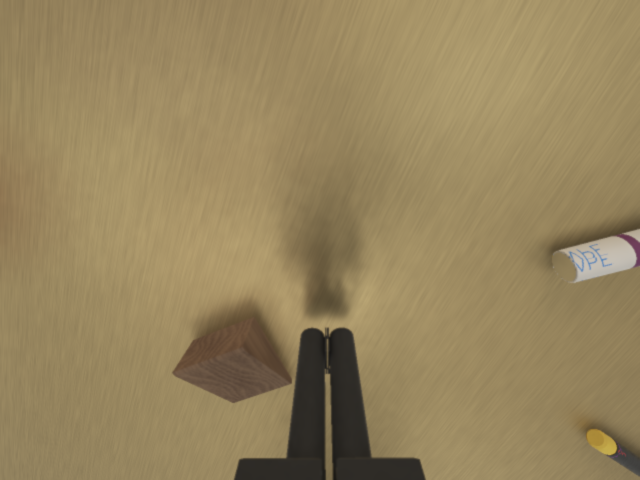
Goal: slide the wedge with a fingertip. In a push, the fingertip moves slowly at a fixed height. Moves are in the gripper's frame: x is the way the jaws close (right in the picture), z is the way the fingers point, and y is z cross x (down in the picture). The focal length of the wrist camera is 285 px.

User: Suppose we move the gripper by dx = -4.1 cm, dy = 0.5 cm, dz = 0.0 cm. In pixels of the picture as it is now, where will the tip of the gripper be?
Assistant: [237, 348]

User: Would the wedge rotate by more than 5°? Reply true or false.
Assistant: true

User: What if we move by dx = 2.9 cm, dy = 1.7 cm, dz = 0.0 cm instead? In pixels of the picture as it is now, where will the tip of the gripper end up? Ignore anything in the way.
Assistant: [388, 367]

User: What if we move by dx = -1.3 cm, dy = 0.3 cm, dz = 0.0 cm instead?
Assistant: [298, 344]

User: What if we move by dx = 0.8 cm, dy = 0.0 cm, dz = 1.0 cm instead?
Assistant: [343, 324]

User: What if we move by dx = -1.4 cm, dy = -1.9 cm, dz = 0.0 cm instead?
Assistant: [294, 303]
